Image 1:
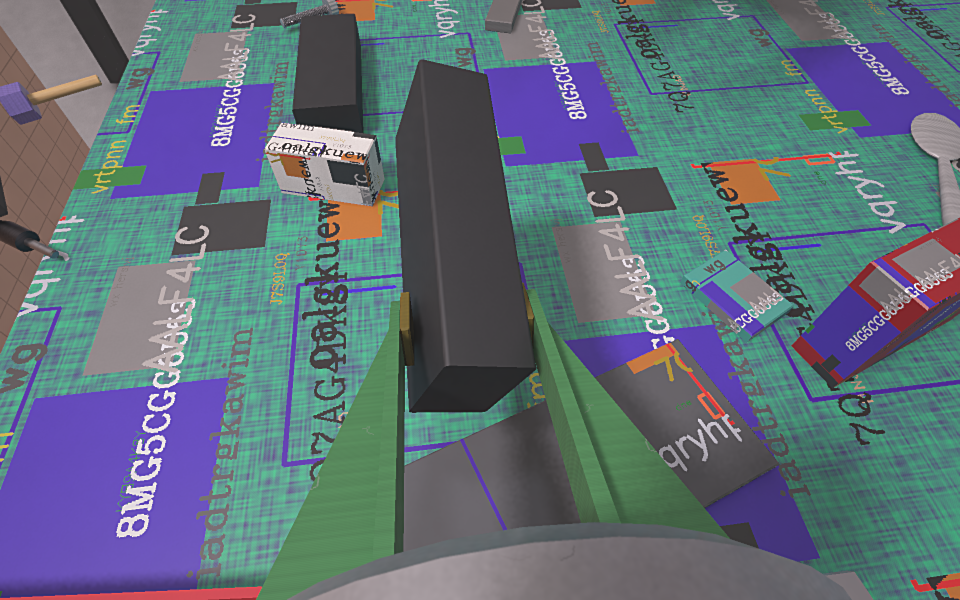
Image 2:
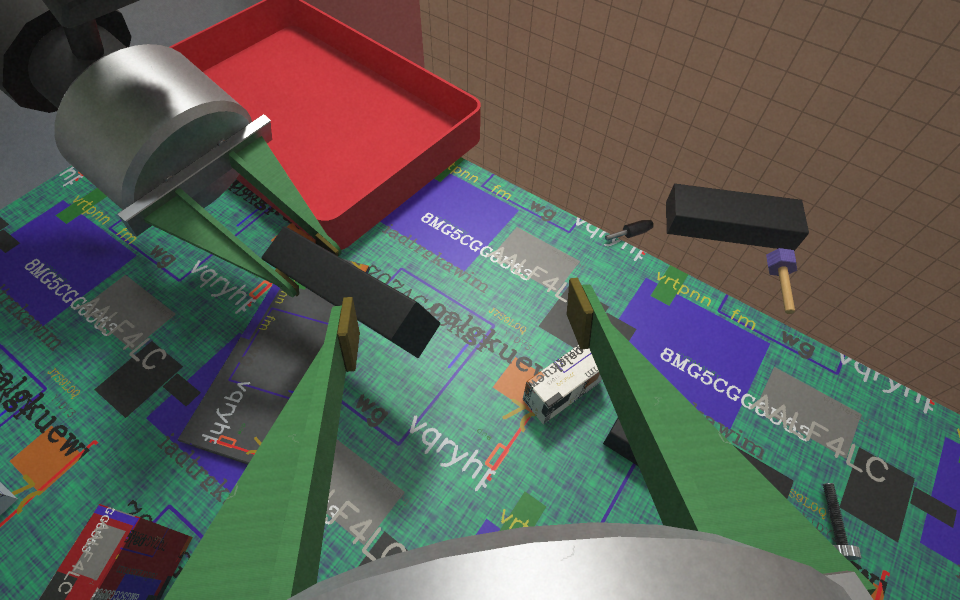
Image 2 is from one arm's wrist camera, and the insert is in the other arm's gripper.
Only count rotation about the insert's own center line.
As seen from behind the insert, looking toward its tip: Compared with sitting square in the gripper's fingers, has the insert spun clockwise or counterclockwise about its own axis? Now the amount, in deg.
19 degrees clockwise

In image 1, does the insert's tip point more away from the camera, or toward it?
away

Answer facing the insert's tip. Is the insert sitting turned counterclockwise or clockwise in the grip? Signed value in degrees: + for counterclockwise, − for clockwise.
+19

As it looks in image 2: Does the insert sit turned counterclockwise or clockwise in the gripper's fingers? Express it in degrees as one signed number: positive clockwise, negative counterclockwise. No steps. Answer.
-19
